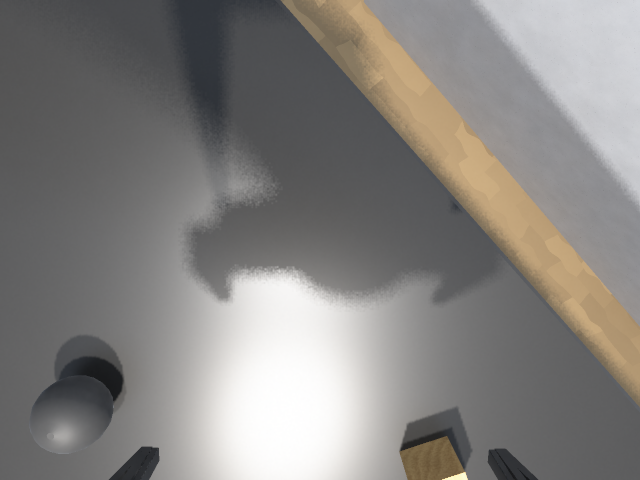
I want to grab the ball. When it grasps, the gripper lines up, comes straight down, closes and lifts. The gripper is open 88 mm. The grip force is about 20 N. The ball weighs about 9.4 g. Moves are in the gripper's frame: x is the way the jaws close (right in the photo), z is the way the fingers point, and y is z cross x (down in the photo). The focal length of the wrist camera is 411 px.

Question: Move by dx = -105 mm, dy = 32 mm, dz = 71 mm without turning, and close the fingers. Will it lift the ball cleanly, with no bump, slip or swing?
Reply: Yes.

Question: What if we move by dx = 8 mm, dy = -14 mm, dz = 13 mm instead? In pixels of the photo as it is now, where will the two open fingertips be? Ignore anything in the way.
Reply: [203, 378] and [500, 381]

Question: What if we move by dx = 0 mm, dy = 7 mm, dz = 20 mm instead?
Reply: [184, 429] and [459, 431]

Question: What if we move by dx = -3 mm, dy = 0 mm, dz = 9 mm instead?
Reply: [160, 431] and [463, 433]
